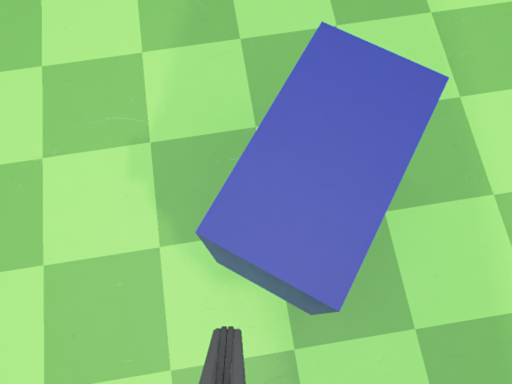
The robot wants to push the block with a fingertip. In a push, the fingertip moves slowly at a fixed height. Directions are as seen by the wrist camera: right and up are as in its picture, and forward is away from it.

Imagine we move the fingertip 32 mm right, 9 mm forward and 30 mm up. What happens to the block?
It slides, and turns counterclockwise by about 10° (seen from above).

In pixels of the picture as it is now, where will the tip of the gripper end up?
(321, 244)

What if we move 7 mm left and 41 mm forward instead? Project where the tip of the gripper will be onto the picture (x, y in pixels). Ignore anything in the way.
(217, 305)

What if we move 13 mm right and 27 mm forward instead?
(266, 315)

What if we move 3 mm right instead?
(236, 339)
